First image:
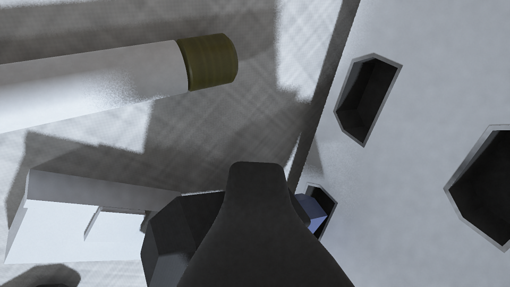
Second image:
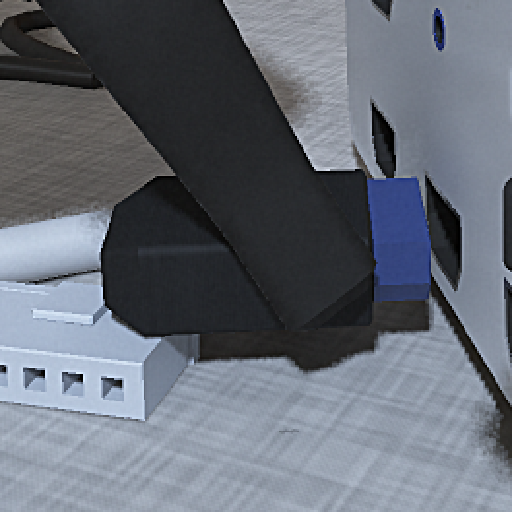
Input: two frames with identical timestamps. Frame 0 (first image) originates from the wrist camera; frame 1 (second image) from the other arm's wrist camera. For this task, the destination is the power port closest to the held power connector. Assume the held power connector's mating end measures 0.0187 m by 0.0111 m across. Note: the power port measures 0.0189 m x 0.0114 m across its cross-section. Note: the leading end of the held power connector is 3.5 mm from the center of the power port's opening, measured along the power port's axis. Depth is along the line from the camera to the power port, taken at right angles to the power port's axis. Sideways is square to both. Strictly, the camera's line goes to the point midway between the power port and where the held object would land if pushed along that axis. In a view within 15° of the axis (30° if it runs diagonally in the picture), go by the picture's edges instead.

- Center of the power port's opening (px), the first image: [313, 212]
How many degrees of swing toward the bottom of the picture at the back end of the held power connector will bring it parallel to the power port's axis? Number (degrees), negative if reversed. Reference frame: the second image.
4
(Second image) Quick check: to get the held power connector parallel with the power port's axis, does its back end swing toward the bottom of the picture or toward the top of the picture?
Down
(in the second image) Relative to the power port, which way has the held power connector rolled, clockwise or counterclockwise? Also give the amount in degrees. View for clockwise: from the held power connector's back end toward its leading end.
7 deg clockwise
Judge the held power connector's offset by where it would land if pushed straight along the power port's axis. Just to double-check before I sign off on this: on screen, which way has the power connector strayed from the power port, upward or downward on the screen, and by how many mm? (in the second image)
Downward, 1 mm
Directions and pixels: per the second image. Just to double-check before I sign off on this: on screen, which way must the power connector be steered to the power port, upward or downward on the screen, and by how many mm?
Upward, 1 mm
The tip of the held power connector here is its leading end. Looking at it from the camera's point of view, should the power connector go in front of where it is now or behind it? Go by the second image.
behind
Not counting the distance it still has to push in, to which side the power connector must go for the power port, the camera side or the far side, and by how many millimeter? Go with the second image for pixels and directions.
To the far side, 2 mm.
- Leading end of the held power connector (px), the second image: [424, 241]
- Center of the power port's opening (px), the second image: [442, 231]
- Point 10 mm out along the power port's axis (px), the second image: [379, 239]
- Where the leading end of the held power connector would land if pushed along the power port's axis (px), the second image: [446, 238]
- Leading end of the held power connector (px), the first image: [302, 220]
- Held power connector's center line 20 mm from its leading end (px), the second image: [291, 246]
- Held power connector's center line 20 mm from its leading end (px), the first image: [250, 231]
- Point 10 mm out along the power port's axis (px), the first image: [288, 220]
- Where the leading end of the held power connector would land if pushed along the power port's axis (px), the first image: [311, 217]
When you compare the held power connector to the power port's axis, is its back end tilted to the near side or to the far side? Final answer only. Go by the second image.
Far side
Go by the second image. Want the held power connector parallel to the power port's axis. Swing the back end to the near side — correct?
Yes
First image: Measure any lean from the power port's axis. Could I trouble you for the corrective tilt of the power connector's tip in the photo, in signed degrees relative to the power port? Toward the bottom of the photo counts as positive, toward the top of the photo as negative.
-5°
